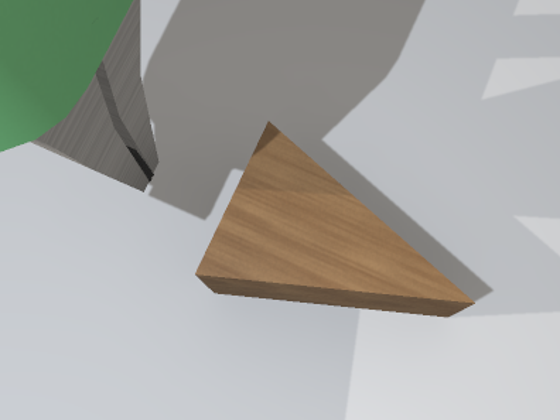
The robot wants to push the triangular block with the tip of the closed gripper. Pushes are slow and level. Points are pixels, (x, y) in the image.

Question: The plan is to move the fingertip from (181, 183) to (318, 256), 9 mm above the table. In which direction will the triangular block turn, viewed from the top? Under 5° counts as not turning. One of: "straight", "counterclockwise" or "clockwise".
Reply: straight
